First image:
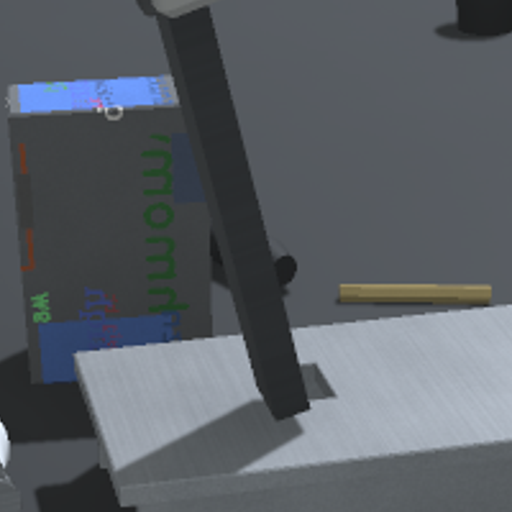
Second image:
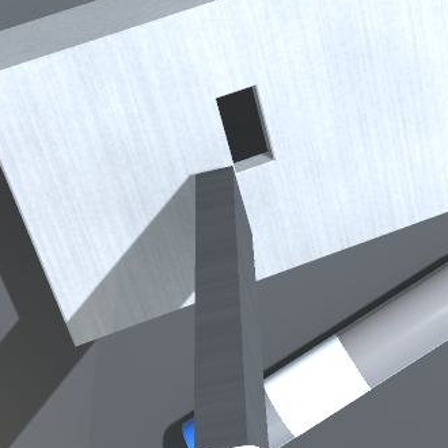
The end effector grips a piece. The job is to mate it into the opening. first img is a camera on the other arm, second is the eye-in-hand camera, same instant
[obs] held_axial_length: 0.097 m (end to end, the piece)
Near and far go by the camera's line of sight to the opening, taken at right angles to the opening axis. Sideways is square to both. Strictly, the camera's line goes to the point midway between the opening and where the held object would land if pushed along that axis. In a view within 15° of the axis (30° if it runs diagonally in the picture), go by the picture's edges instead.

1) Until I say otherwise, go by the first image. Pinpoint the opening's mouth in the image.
(307, 381)
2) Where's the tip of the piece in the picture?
(283, 398)
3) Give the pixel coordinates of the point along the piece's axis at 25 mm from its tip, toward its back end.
(251, 277)
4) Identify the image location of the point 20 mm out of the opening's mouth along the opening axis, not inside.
(308, 283)
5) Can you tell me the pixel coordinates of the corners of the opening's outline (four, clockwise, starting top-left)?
(279, 366), (315, 362), (336, 396), (298, 401)
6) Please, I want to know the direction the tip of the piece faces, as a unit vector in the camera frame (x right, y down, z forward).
[0.26, 0.78, 0.58]
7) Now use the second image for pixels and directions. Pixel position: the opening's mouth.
(245, 130)
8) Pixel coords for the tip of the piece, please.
(224, 204)
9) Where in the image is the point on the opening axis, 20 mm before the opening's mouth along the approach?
(278, 182)
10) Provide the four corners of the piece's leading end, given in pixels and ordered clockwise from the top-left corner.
(195, 173), (232, 165), (252, 233), (216, 241)
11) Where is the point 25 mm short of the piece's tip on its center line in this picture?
(227, 289)
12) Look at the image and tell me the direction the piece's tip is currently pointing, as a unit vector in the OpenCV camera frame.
[-0.04, -0.50, 0.86]
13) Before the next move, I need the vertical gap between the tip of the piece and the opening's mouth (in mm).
3
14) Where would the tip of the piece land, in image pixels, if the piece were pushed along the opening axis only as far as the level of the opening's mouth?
(220, 196)
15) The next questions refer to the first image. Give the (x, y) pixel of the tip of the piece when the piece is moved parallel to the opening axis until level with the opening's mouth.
(283, 411)
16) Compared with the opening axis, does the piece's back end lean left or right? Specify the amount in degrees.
13° left
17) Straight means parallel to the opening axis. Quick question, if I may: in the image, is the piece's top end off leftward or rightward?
It is off 13° leftward.
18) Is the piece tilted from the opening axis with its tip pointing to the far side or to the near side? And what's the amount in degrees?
4° to the far side
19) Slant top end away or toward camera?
away
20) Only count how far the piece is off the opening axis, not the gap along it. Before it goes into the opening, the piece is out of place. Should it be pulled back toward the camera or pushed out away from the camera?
Pushed out
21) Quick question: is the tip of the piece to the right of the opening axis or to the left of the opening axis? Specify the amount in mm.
5 mm left
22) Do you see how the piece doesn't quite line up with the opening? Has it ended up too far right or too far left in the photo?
It's ended up too far left.
